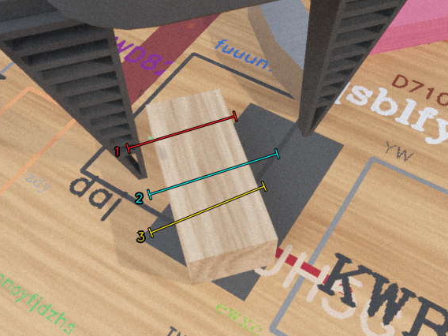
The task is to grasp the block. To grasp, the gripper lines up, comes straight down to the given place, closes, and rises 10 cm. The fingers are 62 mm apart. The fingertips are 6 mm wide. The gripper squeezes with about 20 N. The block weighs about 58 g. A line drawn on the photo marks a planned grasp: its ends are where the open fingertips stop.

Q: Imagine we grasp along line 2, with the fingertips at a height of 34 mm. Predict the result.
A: The fingers miss it, and close on air.
